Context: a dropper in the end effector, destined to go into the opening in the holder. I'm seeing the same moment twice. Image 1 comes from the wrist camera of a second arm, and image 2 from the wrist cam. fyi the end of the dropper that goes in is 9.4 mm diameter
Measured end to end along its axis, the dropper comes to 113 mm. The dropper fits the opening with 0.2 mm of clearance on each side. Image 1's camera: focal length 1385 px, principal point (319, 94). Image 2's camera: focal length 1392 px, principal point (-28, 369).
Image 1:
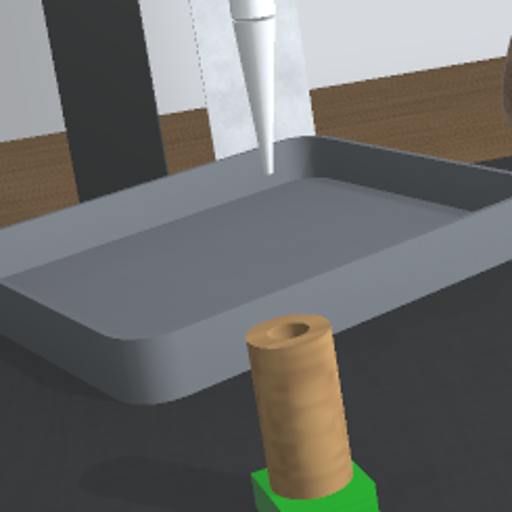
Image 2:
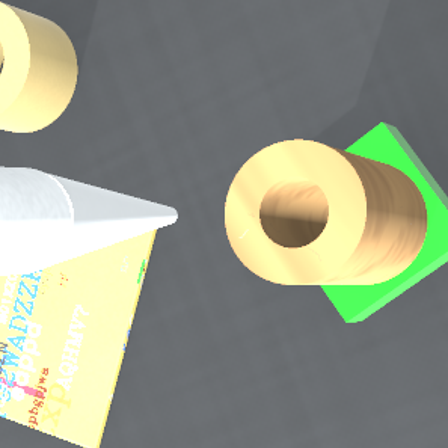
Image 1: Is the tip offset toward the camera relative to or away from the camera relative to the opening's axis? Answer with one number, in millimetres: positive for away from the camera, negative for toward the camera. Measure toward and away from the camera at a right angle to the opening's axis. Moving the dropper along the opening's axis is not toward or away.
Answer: -3.0

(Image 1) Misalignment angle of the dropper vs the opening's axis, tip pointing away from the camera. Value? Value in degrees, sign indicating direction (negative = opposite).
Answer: 1
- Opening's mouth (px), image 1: (288, 330)
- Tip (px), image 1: (268, 173)
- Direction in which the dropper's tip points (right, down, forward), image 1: [0.09, 0.97, 0.22]
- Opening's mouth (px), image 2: (293, 212)
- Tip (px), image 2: (170, 215)
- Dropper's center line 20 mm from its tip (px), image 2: (98, 217)
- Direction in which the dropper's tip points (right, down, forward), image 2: [0.50, -0.11, 0.86]
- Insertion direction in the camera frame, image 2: [0.50, -0.05, 0.86]
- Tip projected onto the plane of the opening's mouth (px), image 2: (275, 227)
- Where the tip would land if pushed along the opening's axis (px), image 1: (293, 334)
